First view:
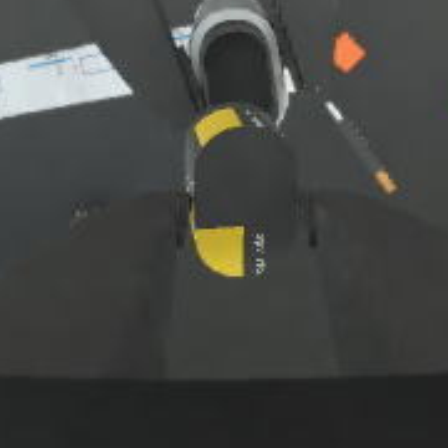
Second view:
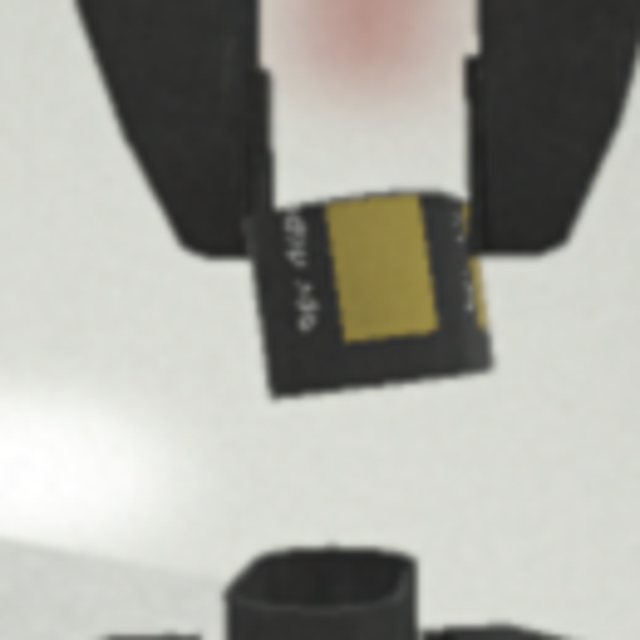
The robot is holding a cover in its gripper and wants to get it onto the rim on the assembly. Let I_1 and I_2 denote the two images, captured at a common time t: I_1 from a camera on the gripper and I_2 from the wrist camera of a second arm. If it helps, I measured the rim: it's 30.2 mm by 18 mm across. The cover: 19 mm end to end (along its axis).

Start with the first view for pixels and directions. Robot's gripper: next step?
Swing the cover's tail end 8° to the left and 3° toward the top of the picture, pivoting on its leading end. Roll it 8° anticlockwise, as seen from its tail end. Shift the cover 1.5 mm to the right and 17.6 mm toward the top of the picture. Then push it straight on.
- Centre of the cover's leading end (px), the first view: [232, 172]
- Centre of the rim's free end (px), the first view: [239, 84]
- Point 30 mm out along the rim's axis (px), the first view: [243, 110]
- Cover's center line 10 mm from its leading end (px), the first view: [239, 188]
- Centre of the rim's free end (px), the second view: [325, 575]
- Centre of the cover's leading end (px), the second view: [387, 385]
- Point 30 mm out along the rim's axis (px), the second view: [320, 278]
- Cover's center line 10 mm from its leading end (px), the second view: [374, 295]
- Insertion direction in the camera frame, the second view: [0.04, 0.96, 0.26]
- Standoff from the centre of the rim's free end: 17.8 mm
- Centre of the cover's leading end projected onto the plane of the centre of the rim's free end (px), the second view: [388, 542]
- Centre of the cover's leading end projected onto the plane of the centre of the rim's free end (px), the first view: [231, 151]
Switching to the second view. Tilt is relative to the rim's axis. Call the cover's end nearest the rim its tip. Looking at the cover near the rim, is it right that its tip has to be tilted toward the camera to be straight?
No
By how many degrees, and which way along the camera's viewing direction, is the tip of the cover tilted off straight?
5° toward the camera
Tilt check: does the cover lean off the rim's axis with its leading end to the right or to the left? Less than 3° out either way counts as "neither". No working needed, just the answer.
Right
